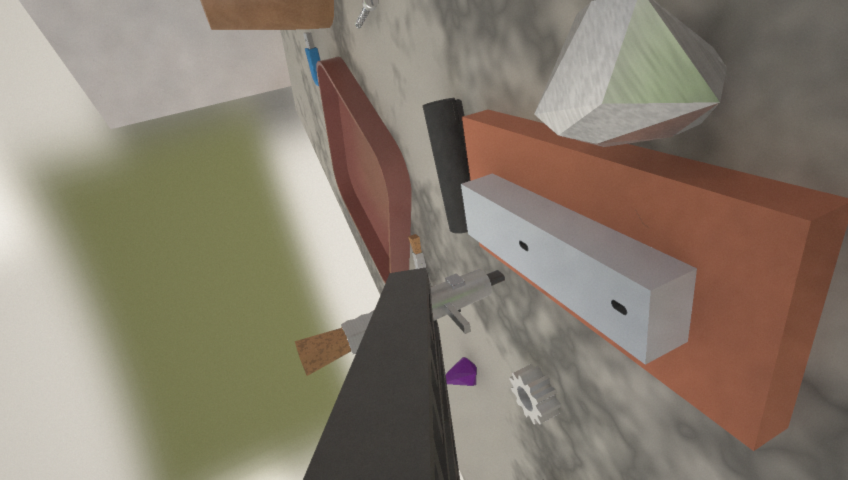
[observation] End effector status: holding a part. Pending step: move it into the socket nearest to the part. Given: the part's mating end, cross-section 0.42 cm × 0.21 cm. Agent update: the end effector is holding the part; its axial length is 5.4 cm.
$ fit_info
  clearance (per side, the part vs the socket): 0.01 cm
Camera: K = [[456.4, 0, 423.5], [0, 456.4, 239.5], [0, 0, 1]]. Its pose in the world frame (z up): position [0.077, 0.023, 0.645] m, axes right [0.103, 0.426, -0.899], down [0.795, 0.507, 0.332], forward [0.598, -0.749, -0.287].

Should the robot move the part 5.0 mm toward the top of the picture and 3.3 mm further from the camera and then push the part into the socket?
Yes. It's already straight, so go ahead.
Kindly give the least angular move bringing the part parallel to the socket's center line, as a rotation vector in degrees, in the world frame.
[0, 0, 0]
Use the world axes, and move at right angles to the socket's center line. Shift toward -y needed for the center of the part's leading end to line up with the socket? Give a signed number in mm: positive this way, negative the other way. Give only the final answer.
+5.9
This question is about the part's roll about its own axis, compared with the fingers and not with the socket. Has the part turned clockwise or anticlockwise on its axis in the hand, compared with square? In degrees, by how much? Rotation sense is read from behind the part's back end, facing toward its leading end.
Hard to tell from this view: somewhere between 10.0° clockwise and 19.0° anticlockwise. A closer look or another angle would help.
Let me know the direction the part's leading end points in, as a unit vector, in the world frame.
[0.00, 0.00, -1.00]
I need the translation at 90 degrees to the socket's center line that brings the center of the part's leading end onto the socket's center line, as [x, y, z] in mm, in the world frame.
[-1.1, -5.9, 0.0]
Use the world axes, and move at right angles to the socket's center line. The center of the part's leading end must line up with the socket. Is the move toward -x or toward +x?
-x
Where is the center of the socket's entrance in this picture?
(523, 245)
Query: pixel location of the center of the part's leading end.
(500, 275)
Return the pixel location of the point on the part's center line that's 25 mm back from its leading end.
(414, 310)
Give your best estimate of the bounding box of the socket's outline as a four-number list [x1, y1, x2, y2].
[519, 240, 528, 251]
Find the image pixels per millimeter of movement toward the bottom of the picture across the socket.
3.6
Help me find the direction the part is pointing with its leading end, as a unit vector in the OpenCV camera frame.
[0.90, -0.33, 0.29]
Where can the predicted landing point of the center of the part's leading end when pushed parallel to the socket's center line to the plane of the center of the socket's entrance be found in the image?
(536, 260)
